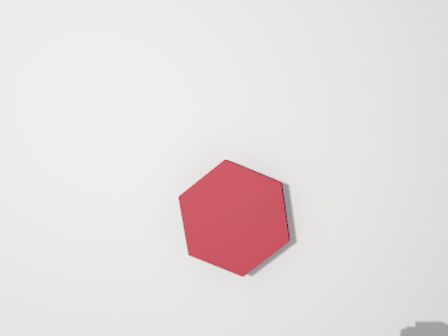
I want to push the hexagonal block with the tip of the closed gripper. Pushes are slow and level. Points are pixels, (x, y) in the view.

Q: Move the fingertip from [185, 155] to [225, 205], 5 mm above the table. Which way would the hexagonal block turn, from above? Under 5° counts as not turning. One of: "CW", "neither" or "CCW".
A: neither
